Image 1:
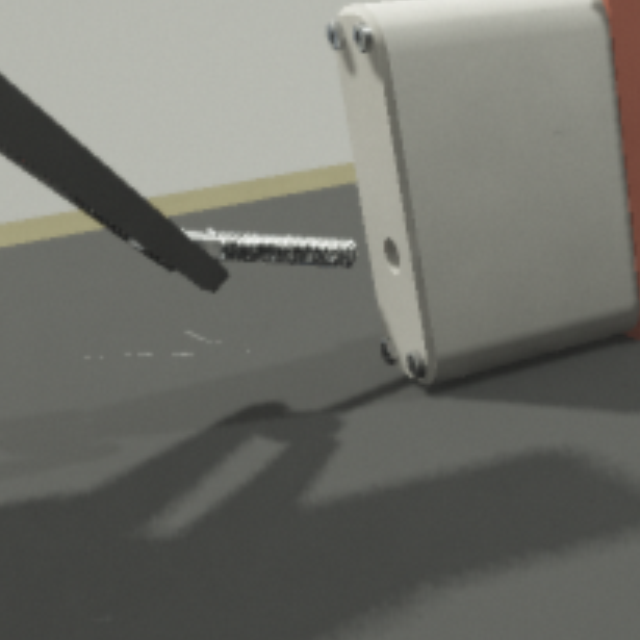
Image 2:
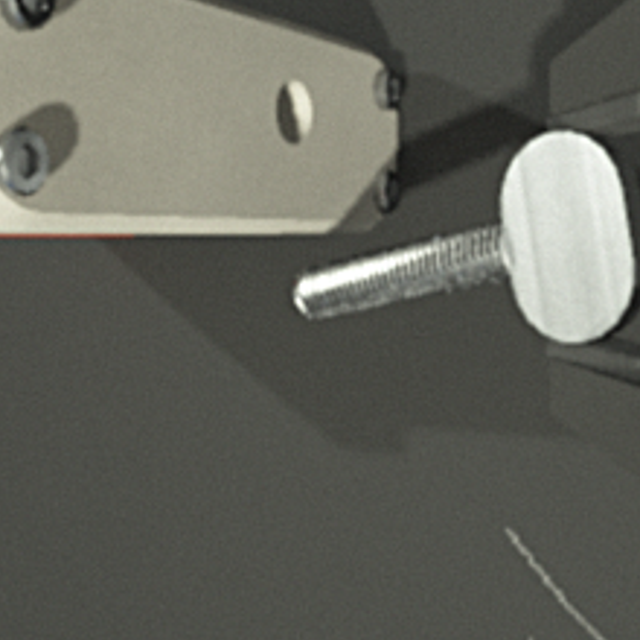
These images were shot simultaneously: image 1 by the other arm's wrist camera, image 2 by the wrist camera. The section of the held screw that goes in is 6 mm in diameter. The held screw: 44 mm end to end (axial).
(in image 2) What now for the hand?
Swing the held screw's rear end 10.6 deg down in the image and 16.1 deg away from the camera, pivoting on its tip. Shift the held screw 20.7 mm up in the image and 1.9 mm toward the camera. Then slide it straight in.
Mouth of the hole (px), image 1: (392, 255)
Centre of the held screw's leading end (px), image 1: (350, 254)
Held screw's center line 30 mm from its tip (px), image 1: (213, 244)
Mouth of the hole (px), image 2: (293, 112)
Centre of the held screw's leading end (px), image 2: (312, 292)
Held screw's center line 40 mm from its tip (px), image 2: (598, 231)
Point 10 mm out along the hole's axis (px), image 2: (369, 107)
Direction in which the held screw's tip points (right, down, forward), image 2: [-0.81, 0.17, 0.56]
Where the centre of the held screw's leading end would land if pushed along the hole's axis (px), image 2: (305, 292)
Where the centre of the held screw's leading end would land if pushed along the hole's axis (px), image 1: (354, 253)
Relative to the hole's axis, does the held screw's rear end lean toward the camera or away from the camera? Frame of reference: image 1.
Toward
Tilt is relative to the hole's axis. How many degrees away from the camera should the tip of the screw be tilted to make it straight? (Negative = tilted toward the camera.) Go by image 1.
-13.7°
